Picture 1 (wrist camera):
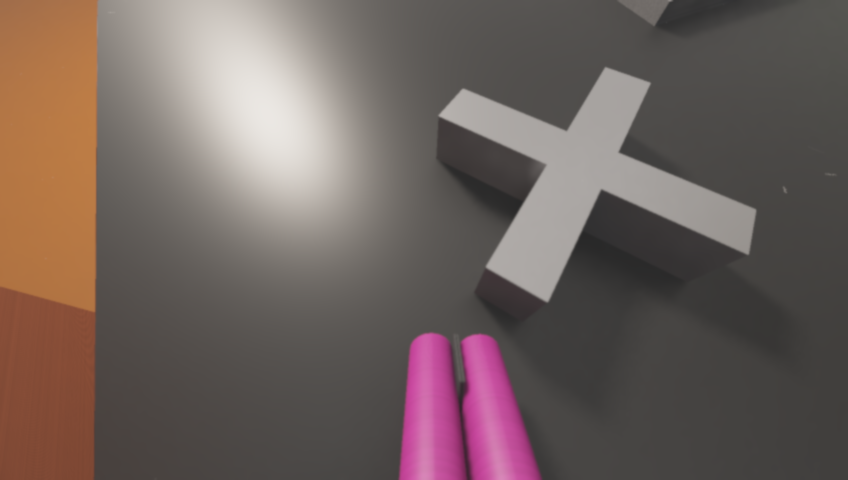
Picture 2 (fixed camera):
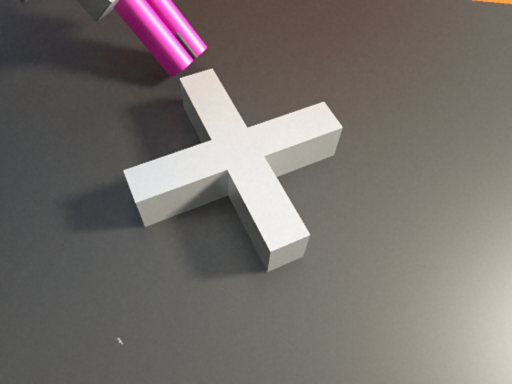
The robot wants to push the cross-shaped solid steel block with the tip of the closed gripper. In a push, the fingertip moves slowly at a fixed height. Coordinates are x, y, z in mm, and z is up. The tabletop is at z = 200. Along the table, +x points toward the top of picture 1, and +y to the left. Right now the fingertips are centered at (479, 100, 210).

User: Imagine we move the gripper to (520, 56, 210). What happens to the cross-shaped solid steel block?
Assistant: It slides, and turns counterclockwise by about 15° (seen from above).

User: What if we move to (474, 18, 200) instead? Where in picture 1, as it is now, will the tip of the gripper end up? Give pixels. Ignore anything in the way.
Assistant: (689, 380)
